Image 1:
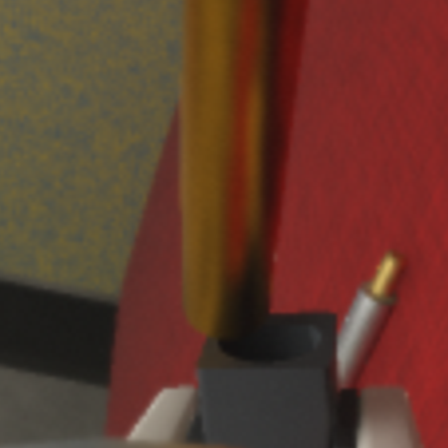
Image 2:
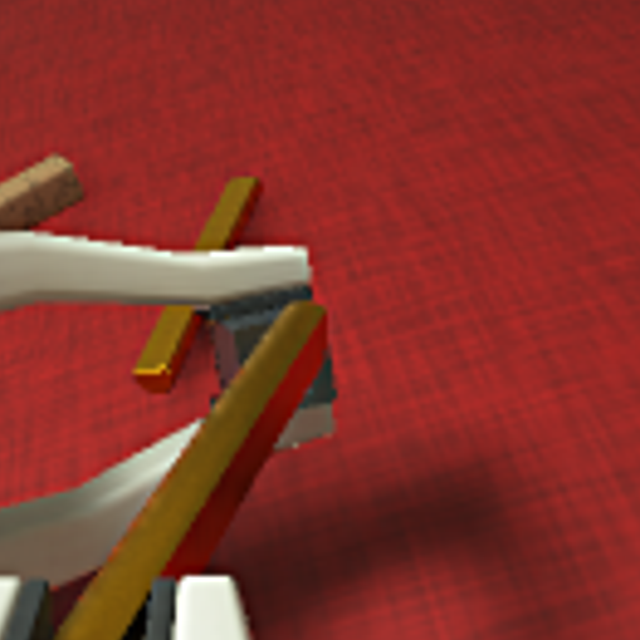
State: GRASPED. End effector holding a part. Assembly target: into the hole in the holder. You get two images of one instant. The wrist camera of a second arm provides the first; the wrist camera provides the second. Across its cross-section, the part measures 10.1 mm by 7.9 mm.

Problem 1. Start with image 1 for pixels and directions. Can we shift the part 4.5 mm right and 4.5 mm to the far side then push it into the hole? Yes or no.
No. That move goes the wrong way. Swing the part's rear end 5° left and 32° to the far side, pivoting on its tip. Turn it 10° counterclockwise, as seen from its rear end. Shift the part 4.5 mm right and 4.5 mm to the near side. Then slide it straight in.
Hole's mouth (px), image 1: [269, 339]
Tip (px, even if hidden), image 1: [227, 304]
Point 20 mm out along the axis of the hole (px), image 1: [259, 165]
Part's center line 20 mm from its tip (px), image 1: [232, 189]
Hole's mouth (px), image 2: [286, 365]
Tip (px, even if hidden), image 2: [308, 331]
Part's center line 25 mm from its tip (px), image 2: [263, 401]
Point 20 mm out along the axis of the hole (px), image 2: [321, 390]
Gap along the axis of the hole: 2.6 mm
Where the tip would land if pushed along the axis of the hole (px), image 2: [304, 328]
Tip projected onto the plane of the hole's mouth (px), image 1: [228, 325]

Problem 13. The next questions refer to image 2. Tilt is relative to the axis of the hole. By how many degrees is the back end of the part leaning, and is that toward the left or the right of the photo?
29°, toward the left.

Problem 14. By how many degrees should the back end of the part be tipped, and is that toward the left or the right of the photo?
29°, toward the right.

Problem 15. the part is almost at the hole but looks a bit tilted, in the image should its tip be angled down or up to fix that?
its tip should be angled down.

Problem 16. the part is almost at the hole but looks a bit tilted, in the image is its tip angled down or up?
its tip is angled up.
